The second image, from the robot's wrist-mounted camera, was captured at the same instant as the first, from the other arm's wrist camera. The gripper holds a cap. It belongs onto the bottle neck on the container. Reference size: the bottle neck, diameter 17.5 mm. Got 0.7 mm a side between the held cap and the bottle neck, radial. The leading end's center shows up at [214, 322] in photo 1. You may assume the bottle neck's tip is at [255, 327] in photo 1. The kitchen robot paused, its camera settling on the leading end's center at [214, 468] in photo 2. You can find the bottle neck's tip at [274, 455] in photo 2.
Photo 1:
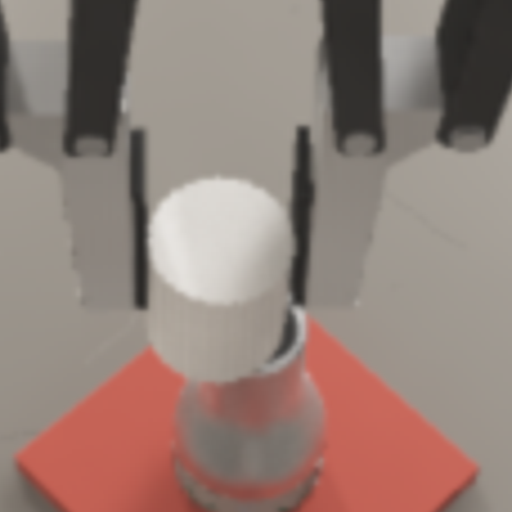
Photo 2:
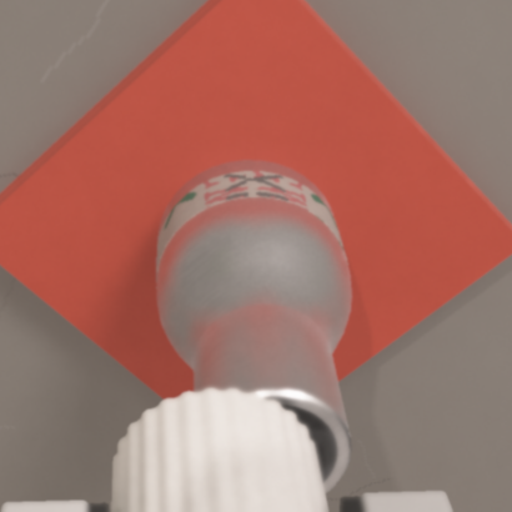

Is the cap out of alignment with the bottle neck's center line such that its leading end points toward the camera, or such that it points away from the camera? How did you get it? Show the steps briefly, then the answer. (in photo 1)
Leading end at [214, 322]
20 mm back along its center line: [219, 260]
If it were straight, that would be at [216, 256]
The difference has a component of 3.0 px toward the camera
At about 5.45 px/mm, that's 3.0 / 5.45 = 0.6 mm
Its back end leans asin(0.6 / 20) = 2° that way, so its leading end points away from the camera
=> Away
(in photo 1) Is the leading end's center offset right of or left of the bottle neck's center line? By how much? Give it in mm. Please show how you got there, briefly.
Leading end at [214, 322], bottle neck at [255, 327]
Gap along the axis ≈ 1.9 mm
Pushed straight on, it lands at [214, 328]
Its miss has a component of 40.7 px left
Scale that way ≈ 6.08 px/mm
Offset = 40.7 / 6.08 = 6.7 mm
=> Left, 6.7 mm
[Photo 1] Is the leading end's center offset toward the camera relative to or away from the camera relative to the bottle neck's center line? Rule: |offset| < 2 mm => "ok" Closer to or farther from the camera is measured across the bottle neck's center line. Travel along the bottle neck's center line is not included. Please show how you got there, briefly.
Photo 1: leading end at [214, 322], bottle neck at [255, 327]
Photo 2: leading end at [214, 468], bottle neck at [274, 455]
Let g be the gap along the axis, d the offset away from photo 1's camera, and s the offset to the right in photo 1
s ≈ -6.7 mm
In photo 1 it looks 0.5 mm out along the axis: 0.51 g + 0.86 d + 0.02 s = 0.5
In photo 2 it looks 0.7 mm out along the axis: 0.66 g - 0.74 d + 0.13 s = 0.7
Solving: g = 1.9 mm, d = -0.4 mm
=> ok
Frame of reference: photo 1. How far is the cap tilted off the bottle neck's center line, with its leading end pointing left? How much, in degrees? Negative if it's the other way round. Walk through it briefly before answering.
Leading end at [214, 322]
20 mm back along its center line: [219, 260]
If it were straight, that would be at [216, 256]
The difference has a component of 4.0 px right
At about 6.44 px/mm, that's 4.0 / 6.44 = 0.6 mm
Its back end leans asin(0.6 / 20) = 2° that way, so its leading end points left
=> 2
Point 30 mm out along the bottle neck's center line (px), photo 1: [260, 227]
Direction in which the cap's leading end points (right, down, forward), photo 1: [-0.06, 0.52, 0.85]
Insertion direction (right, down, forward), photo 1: [-0.03, 0.54, 0.84]
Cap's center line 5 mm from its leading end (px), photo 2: [217, 501]
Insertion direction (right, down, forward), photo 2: [-0.02, -0.47, 0.88]
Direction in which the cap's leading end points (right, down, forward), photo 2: [-0.05, -0.49, 0.87]
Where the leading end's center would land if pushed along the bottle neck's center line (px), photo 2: [214, 457]
